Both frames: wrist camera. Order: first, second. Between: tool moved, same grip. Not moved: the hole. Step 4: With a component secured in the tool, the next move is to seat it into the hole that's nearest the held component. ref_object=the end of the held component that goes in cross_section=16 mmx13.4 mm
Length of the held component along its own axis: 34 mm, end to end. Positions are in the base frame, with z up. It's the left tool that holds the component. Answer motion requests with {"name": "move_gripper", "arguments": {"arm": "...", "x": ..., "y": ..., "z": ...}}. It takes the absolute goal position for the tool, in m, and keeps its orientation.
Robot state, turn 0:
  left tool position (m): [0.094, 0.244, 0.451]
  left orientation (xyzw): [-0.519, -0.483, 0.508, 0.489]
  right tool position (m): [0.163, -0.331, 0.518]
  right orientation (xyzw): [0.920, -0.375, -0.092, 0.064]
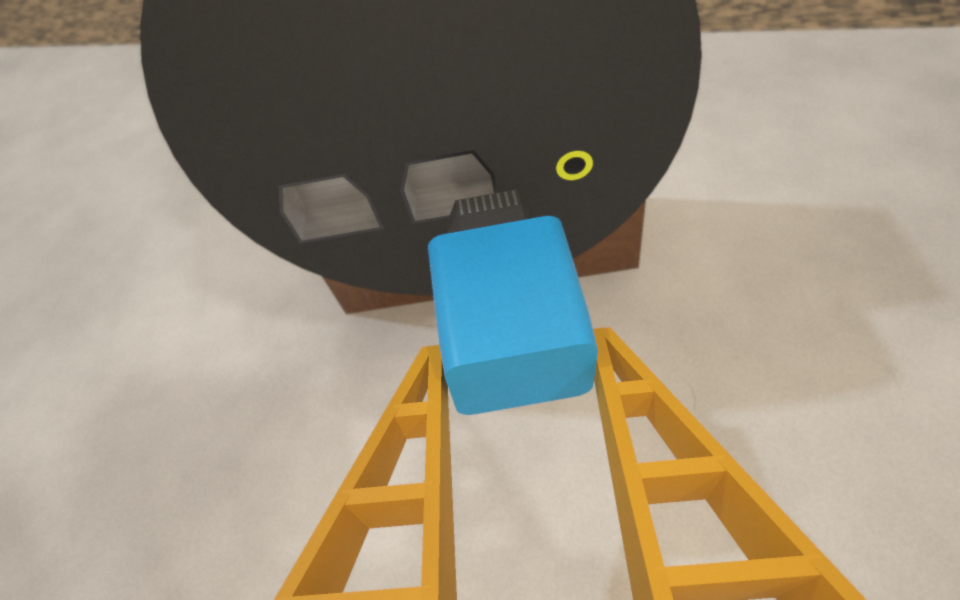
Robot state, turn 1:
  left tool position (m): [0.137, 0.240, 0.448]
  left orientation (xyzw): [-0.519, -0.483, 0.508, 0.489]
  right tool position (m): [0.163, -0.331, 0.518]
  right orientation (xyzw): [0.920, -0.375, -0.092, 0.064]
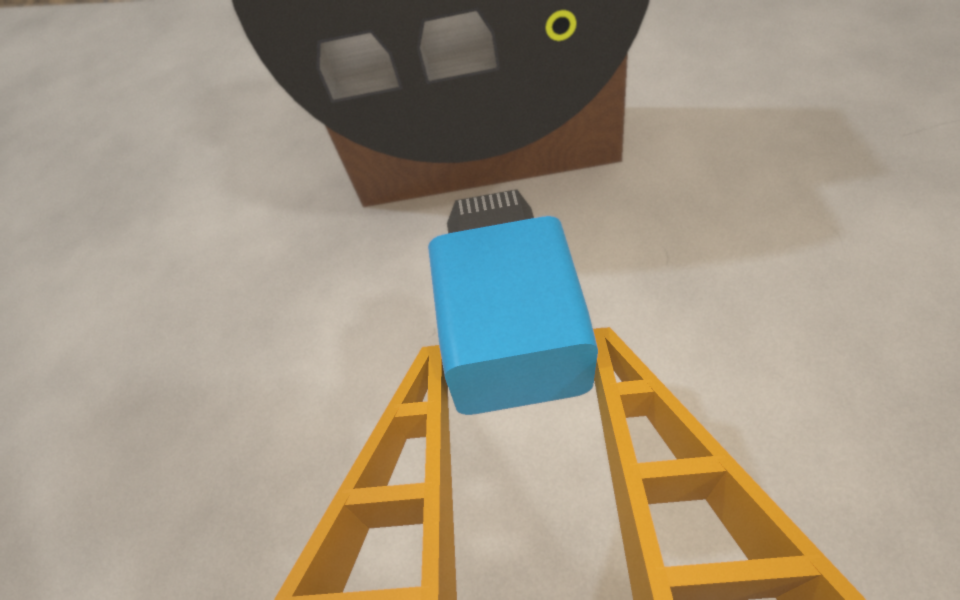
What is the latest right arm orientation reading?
[0.920, -0.375, -0.092, 0.064]
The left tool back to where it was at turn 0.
{"name": "move_gripper", "arguments": {"arm": "left", "x": 0.094, "y": 0.244, "z": 0.451}}
